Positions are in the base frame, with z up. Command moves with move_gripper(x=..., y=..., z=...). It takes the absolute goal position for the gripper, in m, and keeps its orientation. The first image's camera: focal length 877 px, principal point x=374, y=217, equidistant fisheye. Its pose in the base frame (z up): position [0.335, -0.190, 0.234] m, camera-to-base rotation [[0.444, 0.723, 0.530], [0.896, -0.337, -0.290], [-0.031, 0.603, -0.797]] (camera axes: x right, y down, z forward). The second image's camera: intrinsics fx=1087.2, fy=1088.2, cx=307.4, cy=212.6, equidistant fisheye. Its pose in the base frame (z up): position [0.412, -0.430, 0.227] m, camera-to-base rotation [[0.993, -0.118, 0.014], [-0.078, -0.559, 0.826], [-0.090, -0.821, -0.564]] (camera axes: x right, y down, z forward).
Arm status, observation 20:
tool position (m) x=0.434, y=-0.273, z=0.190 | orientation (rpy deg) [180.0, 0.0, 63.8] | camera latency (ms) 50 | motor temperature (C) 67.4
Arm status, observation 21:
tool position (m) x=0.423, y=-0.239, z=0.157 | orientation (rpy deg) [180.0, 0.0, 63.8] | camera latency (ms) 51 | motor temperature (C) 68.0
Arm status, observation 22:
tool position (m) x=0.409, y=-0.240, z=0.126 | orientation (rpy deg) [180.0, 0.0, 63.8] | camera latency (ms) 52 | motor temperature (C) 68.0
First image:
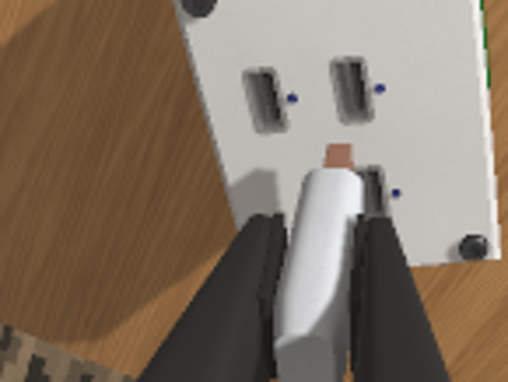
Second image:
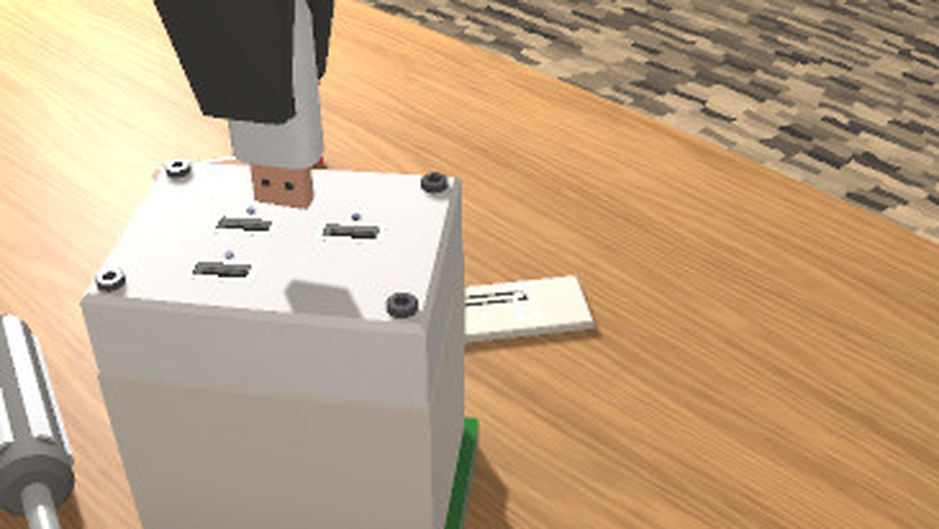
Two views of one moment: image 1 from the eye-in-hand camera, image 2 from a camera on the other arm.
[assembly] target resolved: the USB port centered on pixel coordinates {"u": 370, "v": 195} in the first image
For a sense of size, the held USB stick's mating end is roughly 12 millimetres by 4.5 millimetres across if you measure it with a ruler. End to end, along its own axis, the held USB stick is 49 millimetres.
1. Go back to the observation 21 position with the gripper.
move_gripper(x=0.423, y=-0.239, z=0.157)
